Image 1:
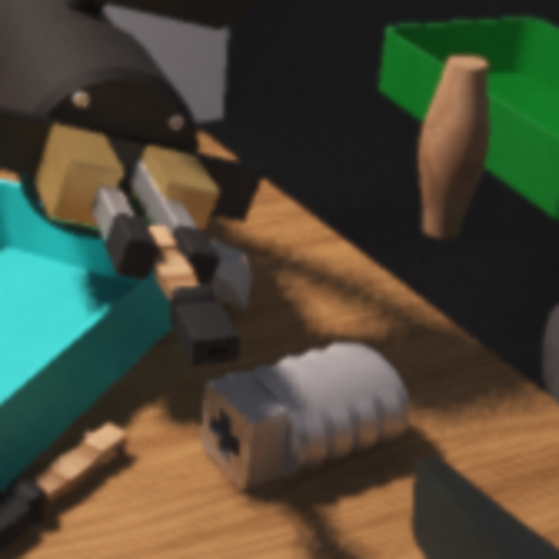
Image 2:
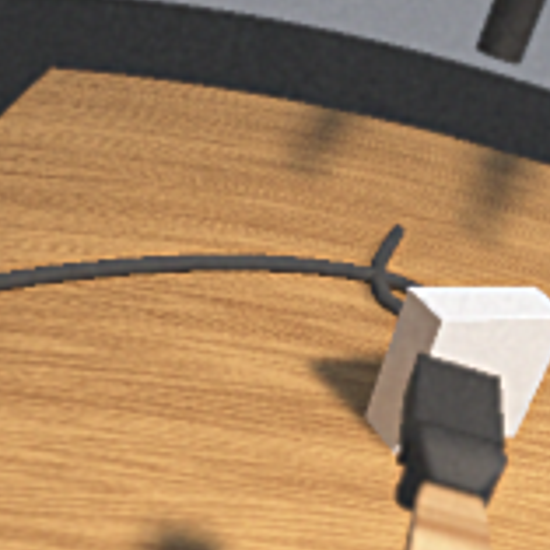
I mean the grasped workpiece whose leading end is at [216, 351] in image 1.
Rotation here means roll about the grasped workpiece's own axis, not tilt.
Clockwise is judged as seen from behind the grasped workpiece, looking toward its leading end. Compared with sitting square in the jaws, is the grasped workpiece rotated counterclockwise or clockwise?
clockwise
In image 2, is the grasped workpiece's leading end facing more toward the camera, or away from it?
away
